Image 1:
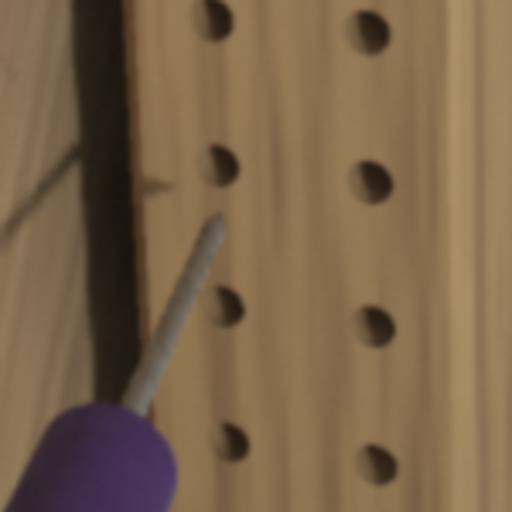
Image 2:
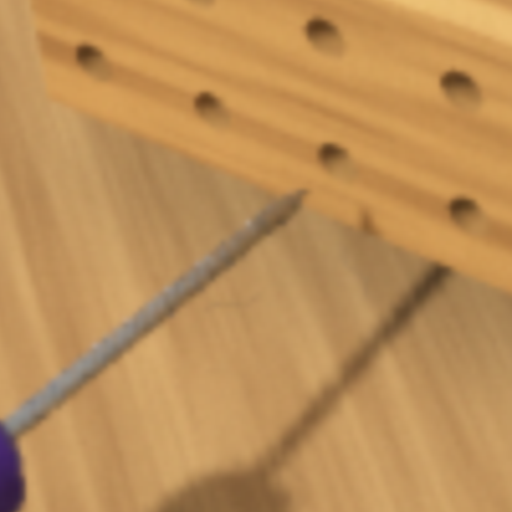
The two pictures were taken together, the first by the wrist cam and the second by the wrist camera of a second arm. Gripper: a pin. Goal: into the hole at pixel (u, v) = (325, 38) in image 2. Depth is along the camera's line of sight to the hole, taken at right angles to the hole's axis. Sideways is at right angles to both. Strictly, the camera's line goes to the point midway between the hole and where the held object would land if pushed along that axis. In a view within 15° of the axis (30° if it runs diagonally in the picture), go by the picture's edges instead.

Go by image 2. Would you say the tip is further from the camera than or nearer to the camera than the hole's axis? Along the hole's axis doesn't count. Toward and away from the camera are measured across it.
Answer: Further

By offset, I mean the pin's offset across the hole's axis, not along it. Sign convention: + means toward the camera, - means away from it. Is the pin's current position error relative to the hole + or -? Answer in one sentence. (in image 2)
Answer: The error is -.
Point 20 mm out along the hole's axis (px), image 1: (303, 283)

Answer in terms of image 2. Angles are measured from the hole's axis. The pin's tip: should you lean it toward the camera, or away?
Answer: toward

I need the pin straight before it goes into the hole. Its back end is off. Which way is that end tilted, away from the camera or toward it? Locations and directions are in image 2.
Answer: Toward the camera.
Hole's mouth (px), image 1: (369, 182)
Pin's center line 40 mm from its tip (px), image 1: (112, 454)

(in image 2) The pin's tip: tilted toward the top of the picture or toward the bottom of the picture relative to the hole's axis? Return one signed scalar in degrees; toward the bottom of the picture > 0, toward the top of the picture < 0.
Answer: 3.9

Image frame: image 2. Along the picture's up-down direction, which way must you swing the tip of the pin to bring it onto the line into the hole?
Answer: Upward
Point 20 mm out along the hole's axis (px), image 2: (176, 173)
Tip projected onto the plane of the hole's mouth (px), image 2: (349, 148)
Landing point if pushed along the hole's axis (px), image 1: (242, 184)
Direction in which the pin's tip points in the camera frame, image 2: [0.51, -0.43, 0.75]
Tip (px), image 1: (220, 212)
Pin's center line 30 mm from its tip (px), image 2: (76, 376)
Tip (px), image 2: (307, 189)
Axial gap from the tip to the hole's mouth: 6.2 mm
